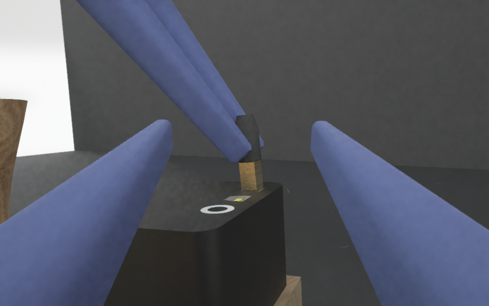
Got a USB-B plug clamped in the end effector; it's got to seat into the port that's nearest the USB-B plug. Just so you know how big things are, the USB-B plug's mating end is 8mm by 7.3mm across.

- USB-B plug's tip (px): [252, 188]
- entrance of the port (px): [252, 189]
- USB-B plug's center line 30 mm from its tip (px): [245, 118]
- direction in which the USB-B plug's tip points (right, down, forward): [0.10, 0.99, 0.08]
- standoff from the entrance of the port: 0.4 mm
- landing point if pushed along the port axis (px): [252, 189]
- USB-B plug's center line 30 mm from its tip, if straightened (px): [248, 117]
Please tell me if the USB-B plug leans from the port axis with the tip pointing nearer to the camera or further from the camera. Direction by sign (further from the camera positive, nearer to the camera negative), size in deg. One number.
-1
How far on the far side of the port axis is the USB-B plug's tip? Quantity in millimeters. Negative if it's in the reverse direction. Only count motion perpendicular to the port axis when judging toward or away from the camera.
0.0
